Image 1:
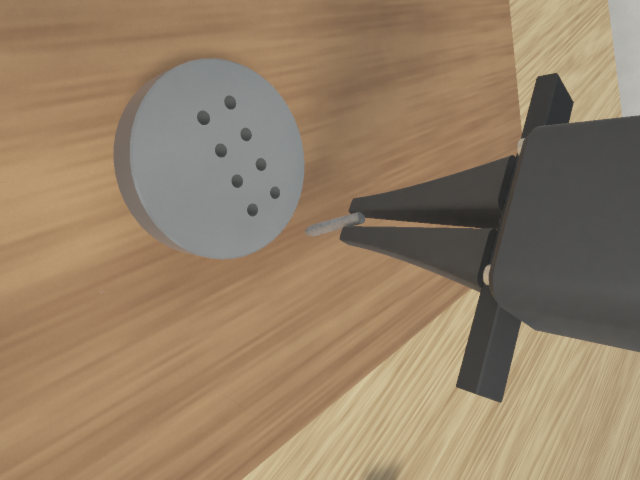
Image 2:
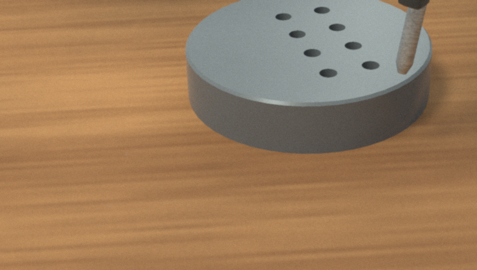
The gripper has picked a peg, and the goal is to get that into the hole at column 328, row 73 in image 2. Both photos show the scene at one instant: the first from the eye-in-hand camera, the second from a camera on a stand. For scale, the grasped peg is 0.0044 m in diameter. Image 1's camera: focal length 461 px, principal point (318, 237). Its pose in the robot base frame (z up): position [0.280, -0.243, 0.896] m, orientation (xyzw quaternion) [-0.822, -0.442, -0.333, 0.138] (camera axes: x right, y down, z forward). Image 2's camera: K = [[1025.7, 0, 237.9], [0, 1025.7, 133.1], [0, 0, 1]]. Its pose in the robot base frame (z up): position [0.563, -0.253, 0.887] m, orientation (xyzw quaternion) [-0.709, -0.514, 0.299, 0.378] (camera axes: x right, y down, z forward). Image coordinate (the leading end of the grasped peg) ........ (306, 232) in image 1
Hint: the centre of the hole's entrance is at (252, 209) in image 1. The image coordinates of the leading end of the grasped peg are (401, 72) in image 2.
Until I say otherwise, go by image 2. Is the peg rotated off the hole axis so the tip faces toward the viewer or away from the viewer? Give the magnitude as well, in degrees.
Toward, 13 degrees

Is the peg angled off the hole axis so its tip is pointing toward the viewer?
Yes

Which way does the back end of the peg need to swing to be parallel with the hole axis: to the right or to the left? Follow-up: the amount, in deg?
Left, 10 degrees

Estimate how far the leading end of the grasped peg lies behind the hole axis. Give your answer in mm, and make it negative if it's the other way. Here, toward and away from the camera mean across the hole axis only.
-12

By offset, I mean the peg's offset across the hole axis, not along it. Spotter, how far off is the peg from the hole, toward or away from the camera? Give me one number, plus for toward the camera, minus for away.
+12 mm
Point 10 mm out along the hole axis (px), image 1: (268, 210)
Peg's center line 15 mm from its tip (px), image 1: (336, 224)
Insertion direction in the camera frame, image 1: [-0.67, -0.07, 0.74]
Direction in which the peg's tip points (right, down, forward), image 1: [-0.75, 0.19, 0.64]
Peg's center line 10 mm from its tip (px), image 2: (410, 35)
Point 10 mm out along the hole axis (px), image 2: (328, 40)
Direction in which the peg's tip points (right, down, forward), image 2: [-0.16, 0.92, 0.35]
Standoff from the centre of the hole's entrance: 7 mm
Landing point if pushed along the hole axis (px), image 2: (400, 96)
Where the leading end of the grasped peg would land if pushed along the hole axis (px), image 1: (295, 231)

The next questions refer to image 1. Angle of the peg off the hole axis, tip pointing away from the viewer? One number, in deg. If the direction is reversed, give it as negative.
-7

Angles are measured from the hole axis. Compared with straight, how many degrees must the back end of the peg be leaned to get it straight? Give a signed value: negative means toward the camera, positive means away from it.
-7°

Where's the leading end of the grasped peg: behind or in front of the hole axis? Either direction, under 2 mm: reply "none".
Behind
